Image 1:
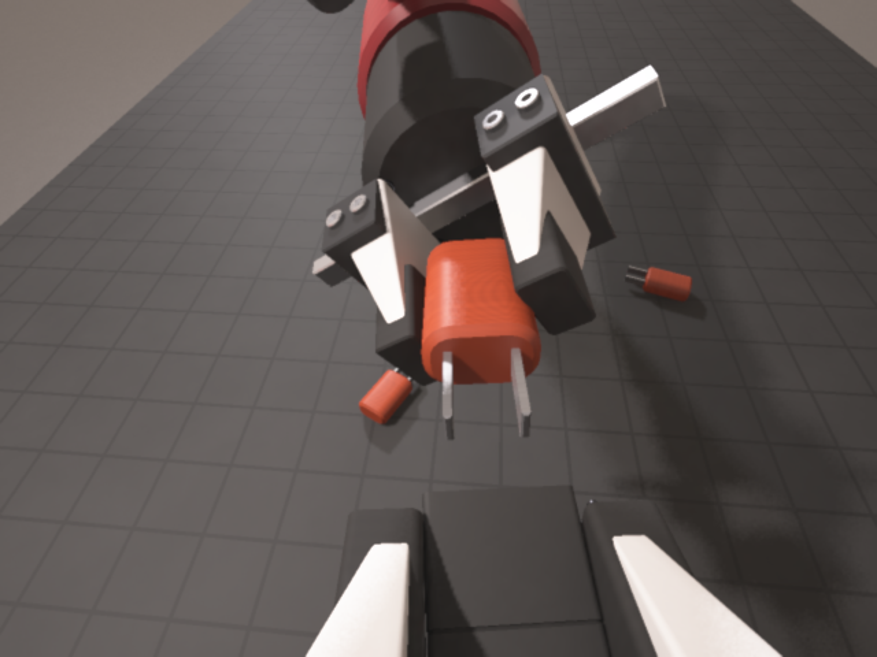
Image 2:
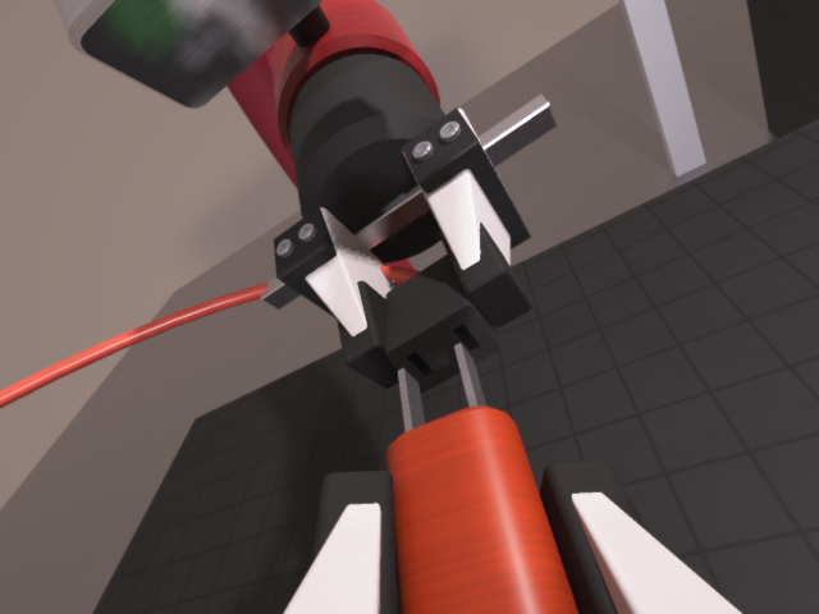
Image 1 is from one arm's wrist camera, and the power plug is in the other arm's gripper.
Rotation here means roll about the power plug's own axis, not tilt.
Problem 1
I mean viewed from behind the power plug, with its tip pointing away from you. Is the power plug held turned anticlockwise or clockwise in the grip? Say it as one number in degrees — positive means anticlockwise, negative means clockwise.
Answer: 28
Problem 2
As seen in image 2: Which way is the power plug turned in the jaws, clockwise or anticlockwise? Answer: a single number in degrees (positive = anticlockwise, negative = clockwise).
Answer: 28
